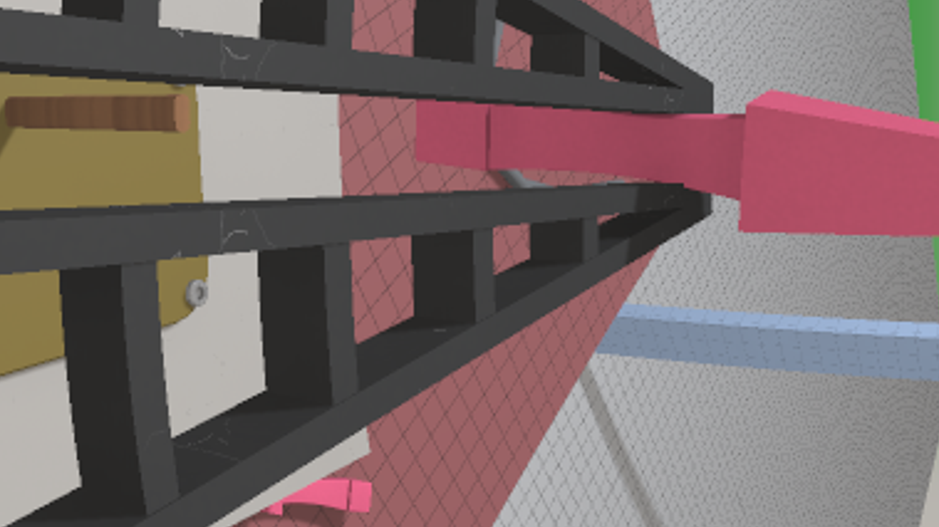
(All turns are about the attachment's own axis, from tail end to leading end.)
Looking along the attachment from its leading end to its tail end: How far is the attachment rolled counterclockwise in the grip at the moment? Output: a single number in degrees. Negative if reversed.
-10

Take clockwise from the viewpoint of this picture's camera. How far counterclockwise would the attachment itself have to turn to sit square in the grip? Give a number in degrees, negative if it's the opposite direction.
-10

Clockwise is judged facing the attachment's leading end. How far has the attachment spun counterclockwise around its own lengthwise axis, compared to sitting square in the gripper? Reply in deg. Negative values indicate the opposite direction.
-10

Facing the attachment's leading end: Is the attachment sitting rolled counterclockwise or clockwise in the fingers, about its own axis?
Clockwise
